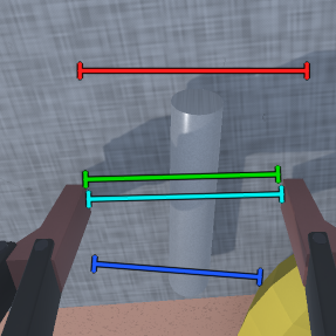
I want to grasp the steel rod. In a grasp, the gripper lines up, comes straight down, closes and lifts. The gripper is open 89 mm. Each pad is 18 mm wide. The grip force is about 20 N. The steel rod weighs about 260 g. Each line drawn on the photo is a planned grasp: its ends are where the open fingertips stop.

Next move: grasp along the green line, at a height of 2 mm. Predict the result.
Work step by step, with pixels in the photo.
Open fingertips: [85, 179] and [278, 174]
Way in: clear.
The fingers overlap it by 18 mm from their tips.
Width at the pads: 19 mm
Once gripped, the pads press on it head-on.
Weight: about 260 g
Center of mass: [192, 199], 6 mm horizontally from the middle of where it's gripped
The pads can hold that.
Answer: It's held firmly, and lifts cleanly.
